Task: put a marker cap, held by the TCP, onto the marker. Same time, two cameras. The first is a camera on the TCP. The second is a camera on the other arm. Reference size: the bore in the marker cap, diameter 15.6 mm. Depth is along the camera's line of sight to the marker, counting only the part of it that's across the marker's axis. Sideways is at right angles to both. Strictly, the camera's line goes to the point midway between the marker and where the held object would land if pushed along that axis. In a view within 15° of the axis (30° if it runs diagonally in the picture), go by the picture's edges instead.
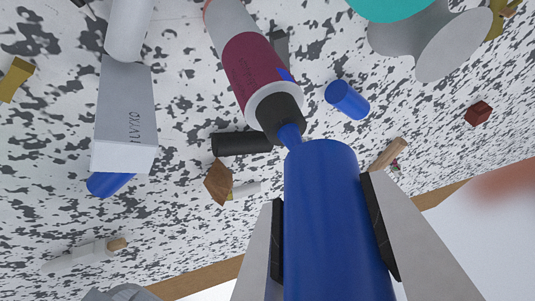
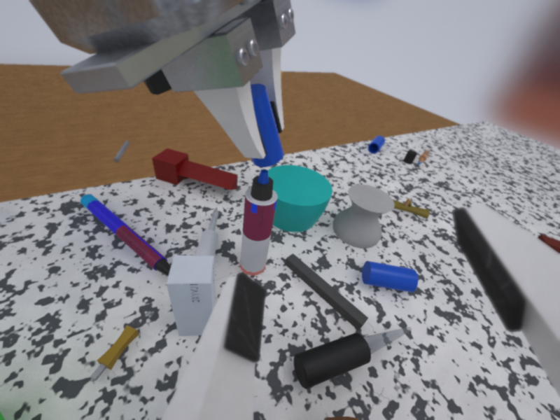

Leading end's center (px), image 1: (319, 164)
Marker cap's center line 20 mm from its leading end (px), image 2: (258, 127)
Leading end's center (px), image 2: (268, 157)
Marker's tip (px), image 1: (297, 149)
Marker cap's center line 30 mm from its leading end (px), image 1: (335, 284)
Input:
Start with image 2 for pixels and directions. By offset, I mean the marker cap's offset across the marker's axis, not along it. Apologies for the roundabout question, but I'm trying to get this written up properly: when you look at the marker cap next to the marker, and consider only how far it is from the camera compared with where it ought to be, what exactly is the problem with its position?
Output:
It's too far from the camera
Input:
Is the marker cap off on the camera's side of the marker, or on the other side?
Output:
the other side
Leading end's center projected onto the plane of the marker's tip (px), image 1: (306, 142)
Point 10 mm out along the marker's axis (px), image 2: (266, 156)
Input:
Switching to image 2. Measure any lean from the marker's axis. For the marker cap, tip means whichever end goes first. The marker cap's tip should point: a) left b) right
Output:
a
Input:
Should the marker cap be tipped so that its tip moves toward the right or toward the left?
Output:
Its tip should move toward the left.
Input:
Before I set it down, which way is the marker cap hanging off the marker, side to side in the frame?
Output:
Right
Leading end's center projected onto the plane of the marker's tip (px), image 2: (266, 168)
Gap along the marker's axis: 8.0 mm
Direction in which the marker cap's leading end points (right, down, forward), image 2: [0.23, 0.66, 0.72]
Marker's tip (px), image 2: (264, 170)
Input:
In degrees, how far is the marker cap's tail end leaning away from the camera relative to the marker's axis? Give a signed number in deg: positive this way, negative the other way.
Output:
-8.7
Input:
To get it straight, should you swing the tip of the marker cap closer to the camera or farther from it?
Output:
closer
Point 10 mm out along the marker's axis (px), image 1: (312, 176)
